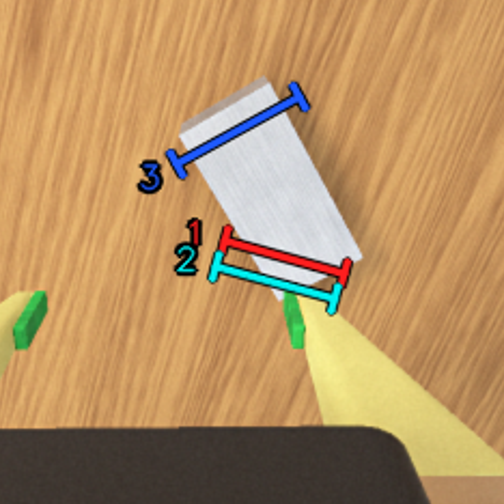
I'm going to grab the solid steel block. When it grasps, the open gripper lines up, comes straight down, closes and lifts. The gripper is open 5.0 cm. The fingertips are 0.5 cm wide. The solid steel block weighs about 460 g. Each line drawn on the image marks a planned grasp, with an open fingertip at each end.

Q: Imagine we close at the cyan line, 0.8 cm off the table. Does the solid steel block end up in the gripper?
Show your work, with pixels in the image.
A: Open fingertips: [215, 266] and [334, 298]
Way in: clear.
The fingers overlap it by 1.5 cm from their tips.
They only catch its edge, so the first finger pushes it aside.
Answer: No.
